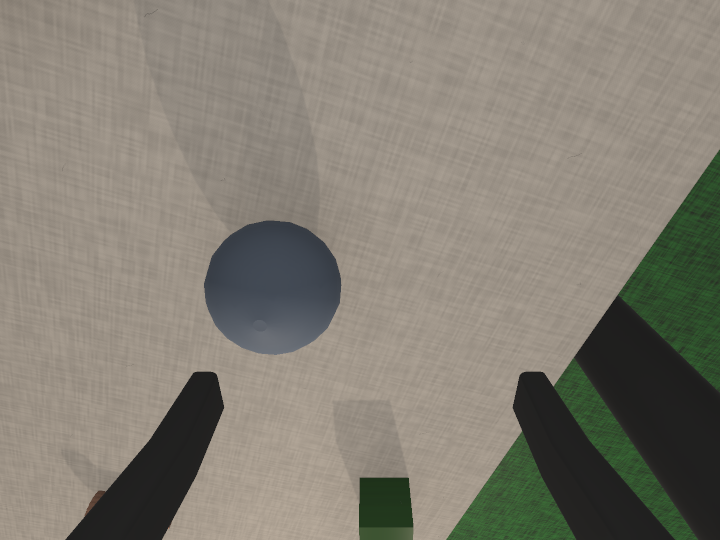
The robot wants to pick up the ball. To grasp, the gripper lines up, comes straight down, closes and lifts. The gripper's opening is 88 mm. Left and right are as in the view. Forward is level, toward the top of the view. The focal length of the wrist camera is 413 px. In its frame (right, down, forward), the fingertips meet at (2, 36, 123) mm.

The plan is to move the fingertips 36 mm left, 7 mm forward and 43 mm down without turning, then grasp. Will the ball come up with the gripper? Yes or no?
Yes

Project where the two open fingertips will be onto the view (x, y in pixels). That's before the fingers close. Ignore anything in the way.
(161, 296) and (388, 295)

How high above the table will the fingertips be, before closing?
32 mm
